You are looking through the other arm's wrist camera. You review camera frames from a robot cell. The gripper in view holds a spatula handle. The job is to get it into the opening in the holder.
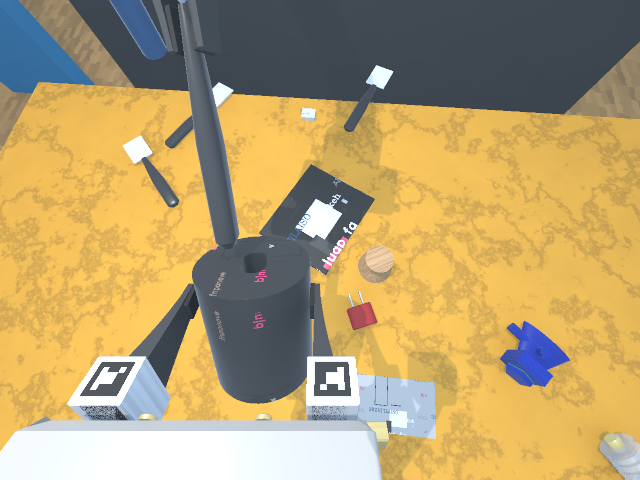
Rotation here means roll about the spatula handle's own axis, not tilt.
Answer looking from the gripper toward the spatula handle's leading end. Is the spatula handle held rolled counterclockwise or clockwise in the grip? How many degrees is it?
Counterclockwise, 22°
